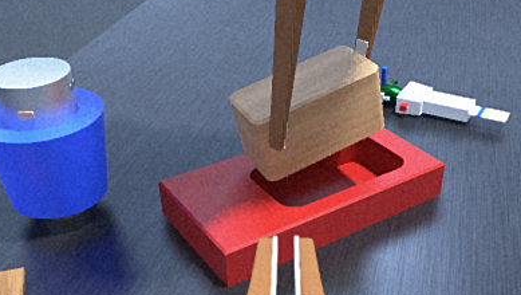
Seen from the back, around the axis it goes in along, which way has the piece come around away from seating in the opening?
Clockwise
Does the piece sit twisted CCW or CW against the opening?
It sits twisted 7° CW.
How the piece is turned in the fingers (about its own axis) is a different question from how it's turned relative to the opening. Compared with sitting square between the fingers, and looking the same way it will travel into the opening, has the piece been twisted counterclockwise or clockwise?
clockwise
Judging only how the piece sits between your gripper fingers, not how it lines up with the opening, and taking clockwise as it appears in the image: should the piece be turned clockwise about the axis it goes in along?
No
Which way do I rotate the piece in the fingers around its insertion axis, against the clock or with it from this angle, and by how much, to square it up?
Against the clock, 30°
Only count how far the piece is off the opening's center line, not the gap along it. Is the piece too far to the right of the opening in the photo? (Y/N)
N
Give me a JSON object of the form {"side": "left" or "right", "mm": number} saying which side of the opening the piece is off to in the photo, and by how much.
{"side": "left", "mm": 5.3}
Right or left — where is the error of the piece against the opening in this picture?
Left
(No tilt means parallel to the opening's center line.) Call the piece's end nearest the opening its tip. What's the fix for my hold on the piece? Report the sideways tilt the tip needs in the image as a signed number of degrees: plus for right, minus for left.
-10°
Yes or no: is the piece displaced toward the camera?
No
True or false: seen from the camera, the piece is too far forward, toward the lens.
False
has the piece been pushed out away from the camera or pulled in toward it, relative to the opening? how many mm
pushed out away from the camera, 4.1 mm
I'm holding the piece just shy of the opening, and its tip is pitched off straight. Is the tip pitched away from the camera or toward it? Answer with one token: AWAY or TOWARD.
AWAY
